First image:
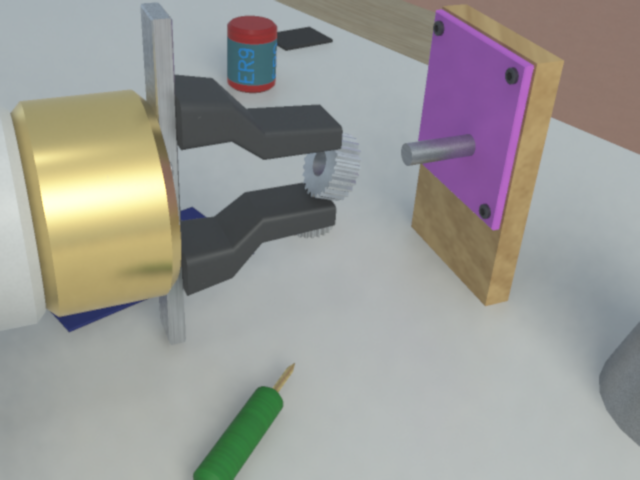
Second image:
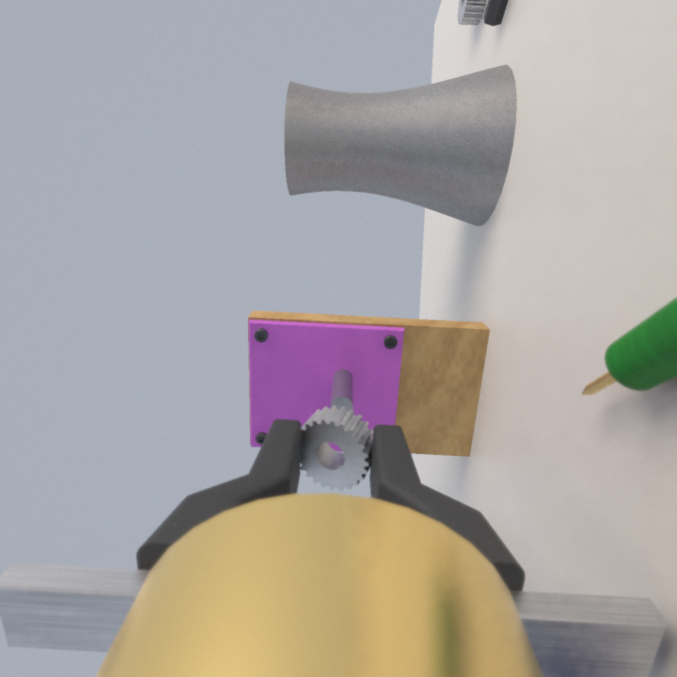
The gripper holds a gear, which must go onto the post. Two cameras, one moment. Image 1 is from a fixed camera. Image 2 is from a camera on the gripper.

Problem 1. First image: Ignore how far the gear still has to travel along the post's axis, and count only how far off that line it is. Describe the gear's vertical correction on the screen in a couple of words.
Move it up
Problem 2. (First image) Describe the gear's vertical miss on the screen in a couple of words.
Too far down
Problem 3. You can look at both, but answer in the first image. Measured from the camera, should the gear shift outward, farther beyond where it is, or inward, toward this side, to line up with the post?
Outward
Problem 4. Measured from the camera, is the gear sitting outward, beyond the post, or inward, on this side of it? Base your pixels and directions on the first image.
Inward
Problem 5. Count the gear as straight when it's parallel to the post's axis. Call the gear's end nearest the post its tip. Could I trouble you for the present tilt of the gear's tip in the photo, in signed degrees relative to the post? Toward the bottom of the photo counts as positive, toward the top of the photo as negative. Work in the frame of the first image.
+17°
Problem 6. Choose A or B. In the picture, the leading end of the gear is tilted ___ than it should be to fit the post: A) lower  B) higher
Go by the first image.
A
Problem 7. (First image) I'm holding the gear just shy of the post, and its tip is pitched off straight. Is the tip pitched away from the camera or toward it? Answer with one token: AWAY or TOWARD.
AWAY
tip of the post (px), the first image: [406, 154]
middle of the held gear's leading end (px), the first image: [342, 167]
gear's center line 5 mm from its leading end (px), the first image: [330, 165]
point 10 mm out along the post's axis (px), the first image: [382, 158]
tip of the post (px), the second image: [341, 407]
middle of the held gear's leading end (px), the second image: [340, 439]
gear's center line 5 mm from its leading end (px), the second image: [335, 448]
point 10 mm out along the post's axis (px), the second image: [341, 419]
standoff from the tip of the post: 27.3 mm
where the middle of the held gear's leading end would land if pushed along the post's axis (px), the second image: [342, 402]
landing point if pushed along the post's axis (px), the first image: [409, 157]
